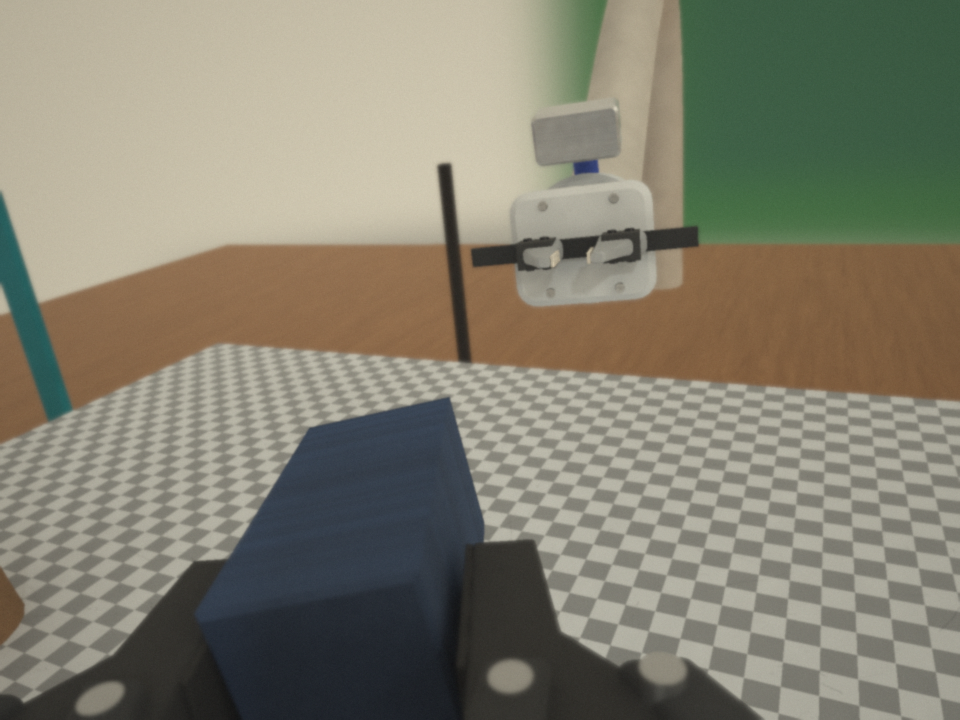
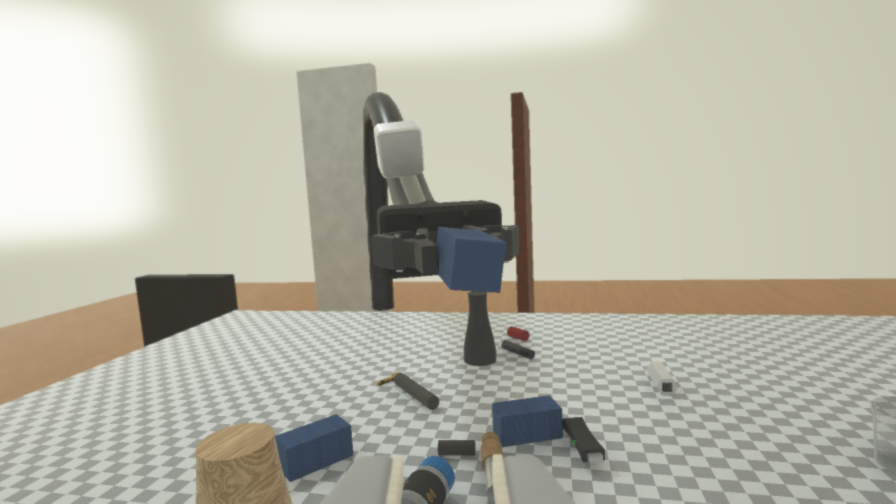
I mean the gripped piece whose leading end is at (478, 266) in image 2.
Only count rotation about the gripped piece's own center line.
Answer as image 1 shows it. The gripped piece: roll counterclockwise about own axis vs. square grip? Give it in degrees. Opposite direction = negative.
9
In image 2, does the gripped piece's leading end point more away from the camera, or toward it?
Toward
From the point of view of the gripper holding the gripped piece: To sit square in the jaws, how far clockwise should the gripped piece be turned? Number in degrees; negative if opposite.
9
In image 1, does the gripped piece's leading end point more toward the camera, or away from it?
Away
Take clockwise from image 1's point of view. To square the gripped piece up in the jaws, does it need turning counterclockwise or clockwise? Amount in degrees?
Clockwise, 9°
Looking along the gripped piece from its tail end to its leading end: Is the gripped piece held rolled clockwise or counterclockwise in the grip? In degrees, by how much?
Counterclockwise, 9°
